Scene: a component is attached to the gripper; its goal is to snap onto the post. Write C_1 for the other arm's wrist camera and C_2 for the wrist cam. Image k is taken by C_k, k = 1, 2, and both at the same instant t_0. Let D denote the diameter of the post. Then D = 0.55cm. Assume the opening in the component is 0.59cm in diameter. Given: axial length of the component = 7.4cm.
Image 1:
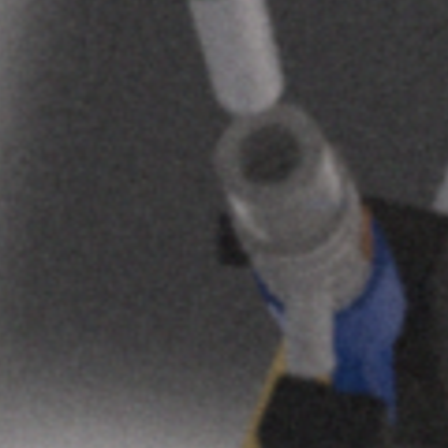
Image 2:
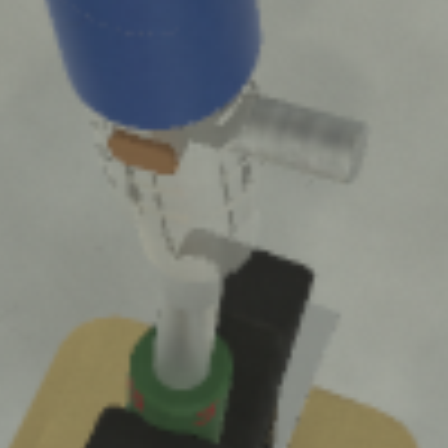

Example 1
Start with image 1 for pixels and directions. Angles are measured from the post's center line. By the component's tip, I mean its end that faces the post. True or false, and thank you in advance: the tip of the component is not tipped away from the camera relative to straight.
True
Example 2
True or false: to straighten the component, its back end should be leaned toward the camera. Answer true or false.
true
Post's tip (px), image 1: (249, 85)
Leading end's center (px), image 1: (269, 154)
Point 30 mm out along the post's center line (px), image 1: (293, 255)
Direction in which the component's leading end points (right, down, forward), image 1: [-0.28, -0.23, -0.93]
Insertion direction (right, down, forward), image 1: [-0.23, -0.37, -0.90]
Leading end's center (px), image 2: (199, 230)
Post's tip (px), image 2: (191, 283)
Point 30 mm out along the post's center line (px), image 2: (215, 108)
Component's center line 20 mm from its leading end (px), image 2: (174, 106)
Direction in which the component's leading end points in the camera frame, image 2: [0.17, 0.37, 0.91]
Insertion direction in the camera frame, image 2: [0.02, 0.37, 0.93]
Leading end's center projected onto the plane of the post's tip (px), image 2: (192, 285)
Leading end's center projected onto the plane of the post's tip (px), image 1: (251, 86)
